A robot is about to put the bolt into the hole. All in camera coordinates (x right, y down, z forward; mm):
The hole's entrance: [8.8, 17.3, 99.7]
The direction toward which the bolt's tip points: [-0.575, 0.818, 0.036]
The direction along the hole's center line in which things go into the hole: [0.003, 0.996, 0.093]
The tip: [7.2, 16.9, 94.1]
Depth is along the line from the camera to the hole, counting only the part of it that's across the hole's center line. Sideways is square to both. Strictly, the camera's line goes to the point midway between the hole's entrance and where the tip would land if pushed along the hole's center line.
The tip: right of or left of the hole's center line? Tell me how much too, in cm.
0.11 cm left
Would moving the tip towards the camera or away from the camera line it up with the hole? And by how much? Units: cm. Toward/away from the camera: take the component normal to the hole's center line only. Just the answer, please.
0.56 cm away
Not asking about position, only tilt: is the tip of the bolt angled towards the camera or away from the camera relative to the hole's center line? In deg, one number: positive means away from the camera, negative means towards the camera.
-6
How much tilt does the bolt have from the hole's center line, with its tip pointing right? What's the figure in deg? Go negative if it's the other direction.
-35
